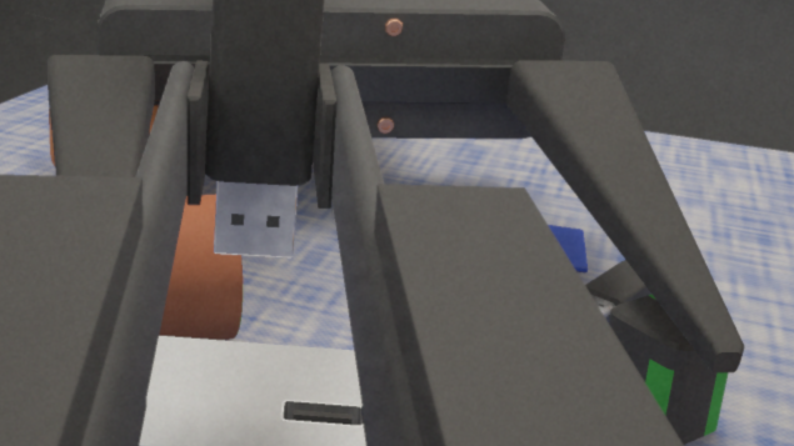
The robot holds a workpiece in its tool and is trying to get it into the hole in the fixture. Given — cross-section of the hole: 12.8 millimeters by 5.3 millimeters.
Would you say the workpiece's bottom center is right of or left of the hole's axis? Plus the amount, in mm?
12.2 mm left
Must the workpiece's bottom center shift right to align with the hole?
yes
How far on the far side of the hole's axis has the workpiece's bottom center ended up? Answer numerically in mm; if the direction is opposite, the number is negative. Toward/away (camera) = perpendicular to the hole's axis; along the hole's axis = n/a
-1.7
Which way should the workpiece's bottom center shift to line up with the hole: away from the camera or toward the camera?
away
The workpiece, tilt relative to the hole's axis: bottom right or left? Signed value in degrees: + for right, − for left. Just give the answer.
-1.0
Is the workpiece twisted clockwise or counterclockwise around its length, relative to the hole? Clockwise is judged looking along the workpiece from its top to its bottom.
counterclockwise
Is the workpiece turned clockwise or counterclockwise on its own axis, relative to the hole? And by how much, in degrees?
4.2° counterclockwise
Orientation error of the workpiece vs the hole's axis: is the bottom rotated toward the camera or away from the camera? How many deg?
3.7° toward
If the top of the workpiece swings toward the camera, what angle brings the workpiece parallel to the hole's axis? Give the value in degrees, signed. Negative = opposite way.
3.7
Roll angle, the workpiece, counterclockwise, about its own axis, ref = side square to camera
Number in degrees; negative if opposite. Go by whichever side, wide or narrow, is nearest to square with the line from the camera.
0.6
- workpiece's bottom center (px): (253, 250)
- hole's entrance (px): (322, 413)
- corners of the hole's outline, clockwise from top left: (284, 400), (361, 406), (362, 426), (282, 419)
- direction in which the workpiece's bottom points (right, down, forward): [-0.06, 0.97, 0.24]
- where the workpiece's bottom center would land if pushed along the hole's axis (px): (247, 414)
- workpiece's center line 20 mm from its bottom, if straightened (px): (258, 126)
